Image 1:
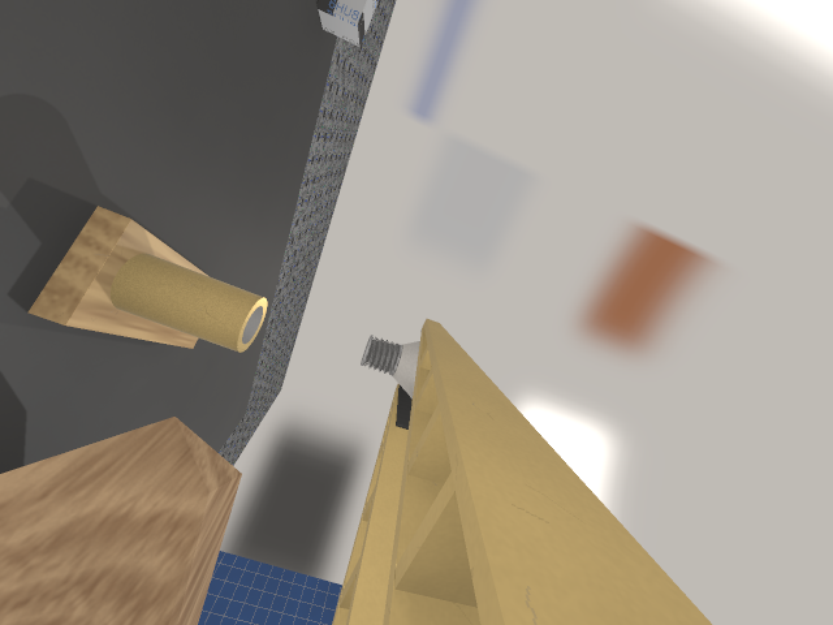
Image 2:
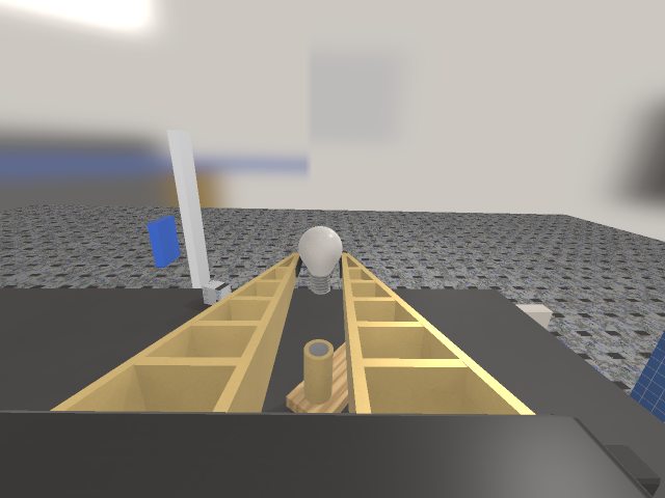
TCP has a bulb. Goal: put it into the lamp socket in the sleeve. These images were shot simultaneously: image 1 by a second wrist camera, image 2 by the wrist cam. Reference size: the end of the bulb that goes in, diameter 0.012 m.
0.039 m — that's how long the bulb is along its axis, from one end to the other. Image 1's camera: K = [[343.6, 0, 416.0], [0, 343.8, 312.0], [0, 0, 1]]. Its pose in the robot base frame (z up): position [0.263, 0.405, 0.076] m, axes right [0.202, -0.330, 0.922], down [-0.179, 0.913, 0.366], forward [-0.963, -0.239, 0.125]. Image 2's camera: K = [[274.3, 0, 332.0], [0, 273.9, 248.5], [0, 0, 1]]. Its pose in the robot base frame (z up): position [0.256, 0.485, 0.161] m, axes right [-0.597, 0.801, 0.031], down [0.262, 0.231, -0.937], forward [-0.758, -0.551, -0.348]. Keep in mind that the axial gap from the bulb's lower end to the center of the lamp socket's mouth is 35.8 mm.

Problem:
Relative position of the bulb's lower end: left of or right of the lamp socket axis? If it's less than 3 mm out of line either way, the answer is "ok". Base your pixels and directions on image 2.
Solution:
ok
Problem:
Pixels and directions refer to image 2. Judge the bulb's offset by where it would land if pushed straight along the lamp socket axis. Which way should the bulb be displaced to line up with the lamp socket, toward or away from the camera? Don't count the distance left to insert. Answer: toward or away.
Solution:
toward
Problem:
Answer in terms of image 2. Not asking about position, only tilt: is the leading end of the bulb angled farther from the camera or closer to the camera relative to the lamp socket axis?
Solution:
Closer
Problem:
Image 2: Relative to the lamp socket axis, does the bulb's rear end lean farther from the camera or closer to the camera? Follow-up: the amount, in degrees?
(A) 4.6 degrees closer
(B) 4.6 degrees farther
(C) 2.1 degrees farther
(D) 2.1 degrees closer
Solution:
C
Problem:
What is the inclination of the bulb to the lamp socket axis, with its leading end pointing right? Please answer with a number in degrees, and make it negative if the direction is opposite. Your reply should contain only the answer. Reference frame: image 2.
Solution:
1.6
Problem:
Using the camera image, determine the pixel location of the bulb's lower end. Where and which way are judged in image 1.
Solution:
(365, 349)
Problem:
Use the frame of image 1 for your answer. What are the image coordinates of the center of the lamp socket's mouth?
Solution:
(253, 324)
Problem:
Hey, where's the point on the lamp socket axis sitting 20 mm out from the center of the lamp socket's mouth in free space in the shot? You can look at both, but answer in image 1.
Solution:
(314, 347)
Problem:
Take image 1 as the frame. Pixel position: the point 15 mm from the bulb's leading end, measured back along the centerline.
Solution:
(405, 362)
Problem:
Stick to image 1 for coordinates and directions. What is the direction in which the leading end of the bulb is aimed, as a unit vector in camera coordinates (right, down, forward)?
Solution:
[-0.93, -0.33, -0.15]
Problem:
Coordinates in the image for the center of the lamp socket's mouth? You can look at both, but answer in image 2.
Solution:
(318, 349)
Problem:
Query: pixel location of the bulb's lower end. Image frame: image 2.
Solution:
(320, 290)
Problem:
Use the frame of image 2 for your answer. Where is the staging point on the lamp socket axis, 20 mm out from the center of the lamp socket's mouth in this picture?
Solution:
(319, 321)
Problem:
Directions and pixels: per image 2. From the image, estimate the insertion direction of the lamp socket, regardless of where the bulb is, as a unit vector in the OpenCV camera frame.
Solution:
[-0.03, 0.94, 0.35]
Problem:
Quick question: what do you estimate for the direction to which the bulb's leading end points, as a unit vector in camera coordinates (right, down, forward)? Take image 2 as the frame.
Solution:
[0.00, 0.95, 0.32]
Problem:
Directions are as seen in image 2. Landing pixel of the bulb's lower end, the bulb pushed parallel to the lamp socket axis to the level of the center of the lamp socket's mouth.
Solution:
(320, 338)
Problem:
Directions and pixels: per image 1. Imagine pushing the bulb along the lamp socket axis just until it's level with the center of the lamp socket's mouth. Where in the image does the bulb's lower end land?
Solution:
(266, 312)
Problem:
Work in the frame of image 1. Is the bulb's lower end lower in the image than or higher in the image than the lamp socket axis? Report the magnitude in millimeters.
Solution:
Higher, 5.2 mm
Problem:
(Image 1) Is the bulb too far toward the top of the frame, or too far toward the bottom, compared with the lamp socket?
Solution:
Too far toward the top
